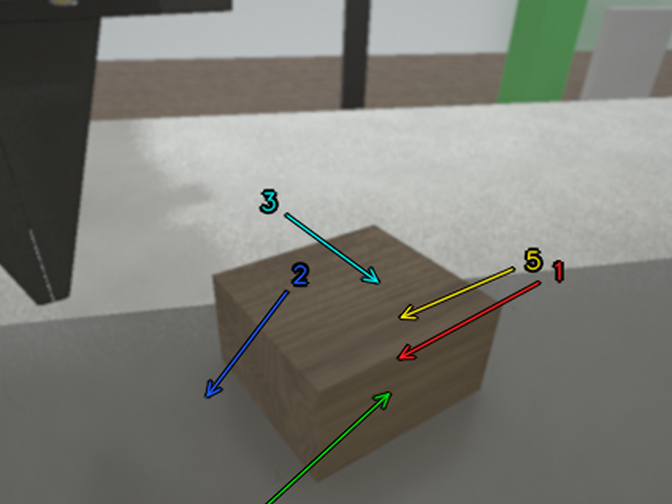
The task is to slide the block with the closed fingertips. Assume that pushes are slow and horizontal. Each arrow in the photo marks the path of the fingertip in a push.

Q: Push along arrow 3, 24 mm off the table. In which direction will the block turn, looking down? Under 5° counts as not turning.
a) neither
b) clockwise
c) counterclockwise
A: b
